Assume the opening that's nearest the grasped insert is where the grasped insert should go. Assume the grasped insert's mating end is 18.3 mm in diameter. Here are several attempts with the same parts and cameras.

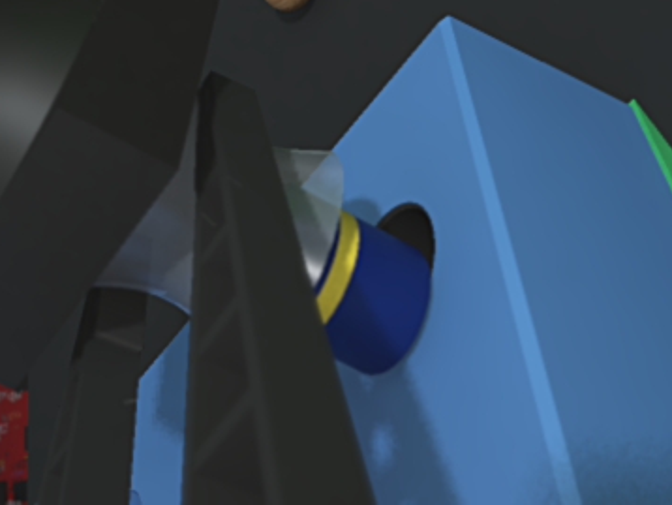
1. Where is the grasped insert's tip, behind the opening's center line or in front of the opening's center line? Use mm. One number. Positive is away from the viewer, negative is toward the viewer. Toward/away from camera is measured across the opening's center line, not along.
-6
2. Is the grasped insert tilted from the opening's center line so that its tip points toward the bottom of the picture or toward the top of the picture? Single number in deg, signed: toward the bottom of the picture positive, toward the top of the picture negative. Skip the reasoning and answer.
4
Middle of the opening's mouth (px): (390, 274)

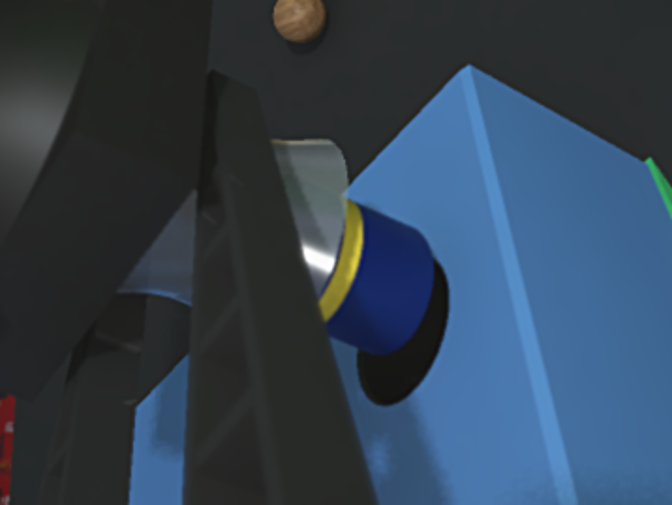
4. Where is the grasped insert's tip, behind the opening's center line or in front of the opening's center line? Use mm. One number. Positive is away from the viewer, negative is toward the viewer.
-3
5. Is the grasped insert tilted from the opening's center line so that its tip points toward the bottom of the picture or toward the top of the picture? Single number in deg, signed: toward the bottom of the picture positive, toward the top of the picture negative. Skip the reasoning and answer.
-3
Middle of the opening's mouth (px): (401, 327)

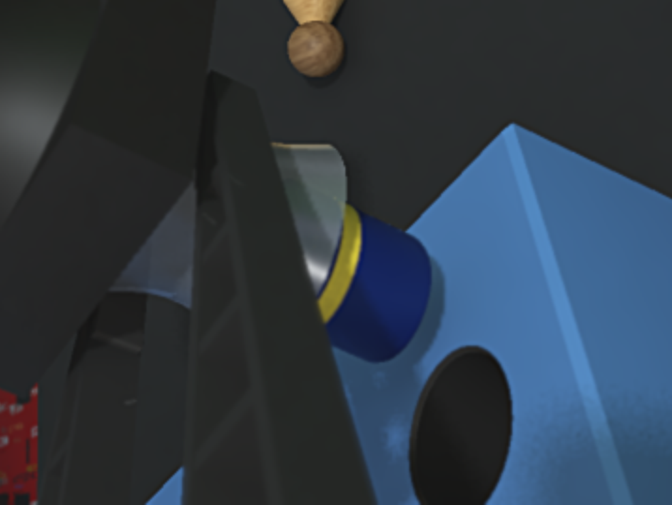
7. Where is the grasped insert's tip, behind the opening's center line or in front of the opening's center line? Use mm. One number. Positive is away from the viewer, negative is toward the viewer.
9
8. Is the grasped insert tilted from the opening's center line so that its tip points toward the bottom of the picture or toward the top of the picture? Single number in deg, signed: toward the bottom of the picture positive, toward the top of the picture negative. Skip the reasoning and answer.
2
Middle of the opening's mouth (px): (457, 431)

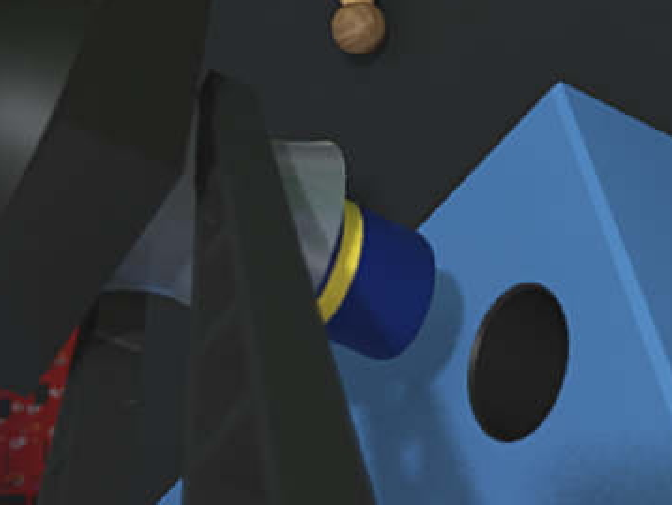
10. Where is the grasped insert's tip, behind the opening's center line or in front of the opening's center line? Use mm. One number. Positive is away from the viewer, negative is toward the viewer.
2
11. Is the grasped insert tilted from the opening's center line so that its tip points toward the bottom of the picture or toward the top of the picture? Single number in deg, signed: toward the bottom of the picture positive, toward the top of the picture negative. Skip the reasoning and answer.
1
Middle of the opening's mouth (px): (515, 359)

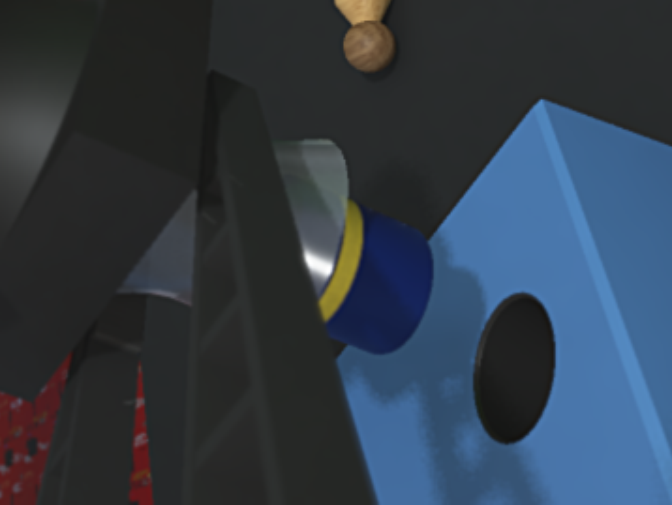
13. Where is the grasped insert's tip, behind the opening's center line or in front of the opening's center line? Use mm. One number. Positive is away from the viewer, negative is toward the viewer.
-8
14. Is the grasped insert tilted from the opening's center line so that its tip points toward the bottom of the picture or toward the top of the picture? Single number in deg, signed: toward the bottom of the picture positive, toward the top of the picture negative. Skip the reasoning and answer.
4
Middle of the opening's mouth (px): (512, 365)

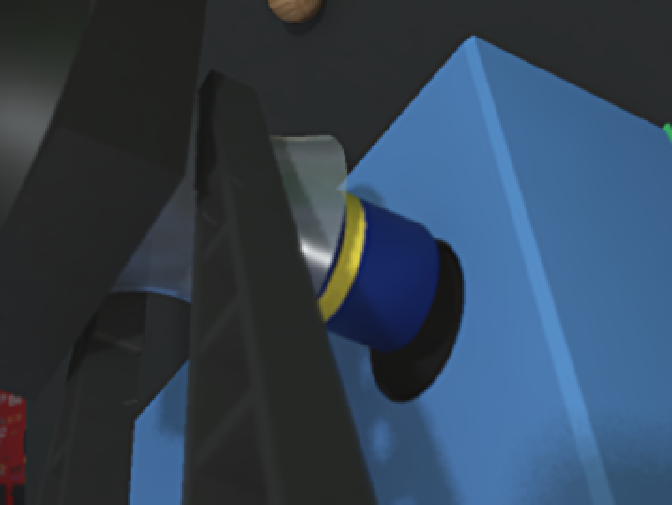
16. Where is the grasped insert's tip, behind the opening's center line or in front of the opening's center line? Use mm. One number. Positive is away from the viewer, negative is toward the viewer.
4
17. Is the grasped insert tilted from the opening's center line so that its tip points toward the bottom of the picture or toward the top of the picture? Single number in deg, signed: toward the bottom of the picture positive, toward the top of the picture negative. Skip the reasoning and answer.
-1
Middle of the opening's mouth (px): (414, 317)

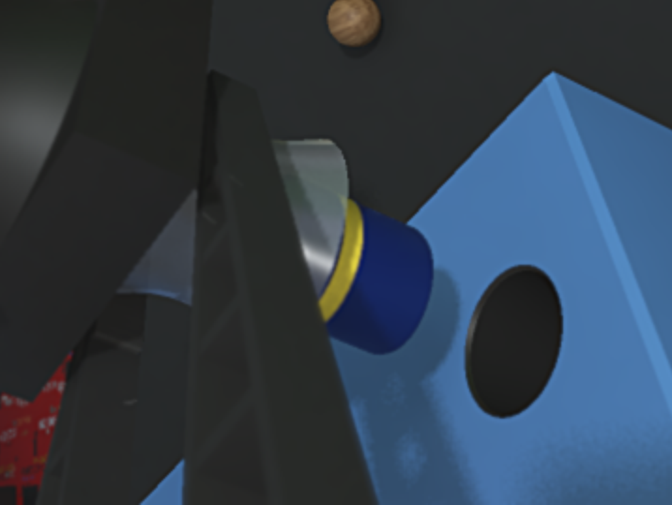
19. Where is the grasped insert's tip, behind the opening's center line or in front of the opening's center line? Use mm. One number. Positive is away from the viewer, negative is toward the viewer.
0
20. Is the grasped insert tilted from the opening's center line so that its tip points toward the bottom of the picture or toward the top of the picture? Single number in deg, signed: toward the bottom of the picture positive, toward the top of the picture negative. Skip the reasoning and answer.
0
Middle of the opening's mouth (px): (510, 338)

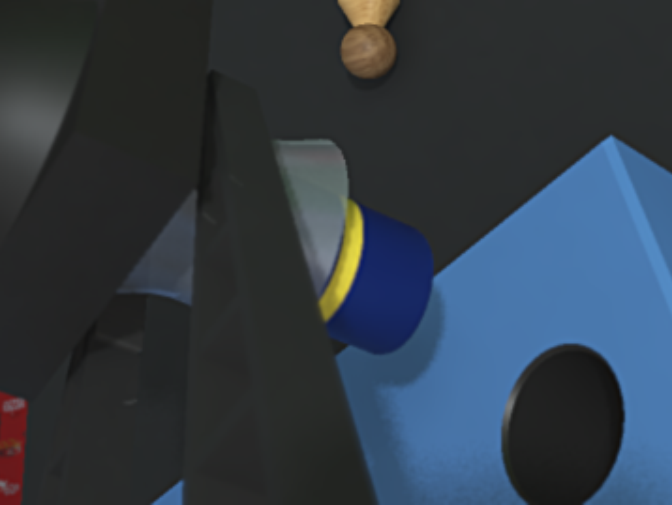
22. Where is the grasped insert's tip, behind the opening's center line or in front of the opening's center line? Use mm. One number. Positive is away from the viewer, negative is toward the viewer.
12
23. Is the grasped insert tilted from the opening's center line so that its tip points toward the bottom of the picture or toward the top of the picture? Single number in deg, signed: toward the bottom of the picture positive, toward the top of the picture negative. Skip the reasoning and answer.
-5
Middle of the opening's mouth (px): (559, 424)
